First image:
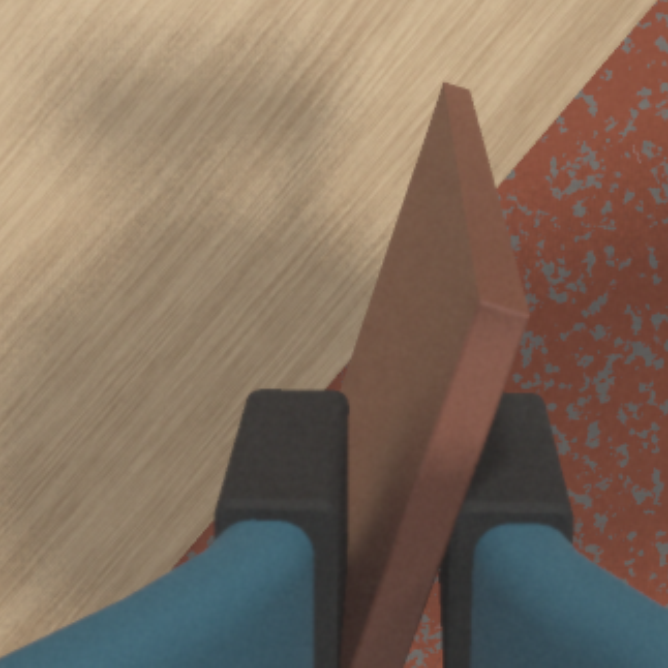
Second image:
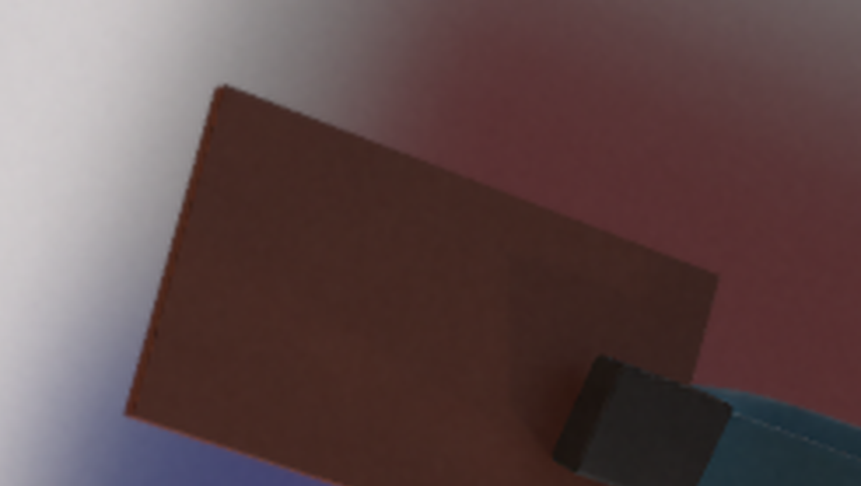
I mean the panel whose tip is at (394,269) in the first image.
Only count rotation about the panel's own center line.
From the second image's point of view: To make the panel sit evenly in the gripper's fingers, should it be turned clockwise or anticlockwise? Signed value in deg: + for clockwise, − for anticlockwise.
17
